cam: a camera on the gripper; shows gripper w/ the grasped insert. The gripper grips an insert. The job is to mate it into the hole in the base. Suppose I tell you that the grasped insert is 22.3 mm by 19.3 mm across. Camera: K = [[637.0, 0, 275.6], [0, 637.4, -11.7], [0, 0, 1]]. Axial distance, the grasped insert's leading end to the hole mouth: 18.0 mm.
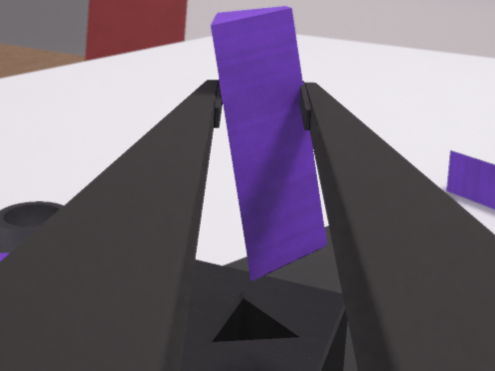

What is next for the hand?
Tilt the insert's rear end 13.1° right, pivoting on its tip. Roll it 19.9° clockwise, as seen from its rear end. Move the insert 4.7 mm left and 1.5 mm away from the camera. Then push it straight in.
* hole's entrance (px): [252, 321]
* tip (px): [276, 256]
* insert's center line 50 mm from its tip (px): [246, 58]
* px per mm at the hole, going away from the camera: 2.3
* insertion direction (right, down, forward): [-0.08, 1.00, 0.05]
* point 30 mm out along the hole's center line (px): [261, 204]
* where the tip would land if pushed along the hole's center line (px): [270, 326]
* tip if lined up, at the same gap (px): [258, 251]
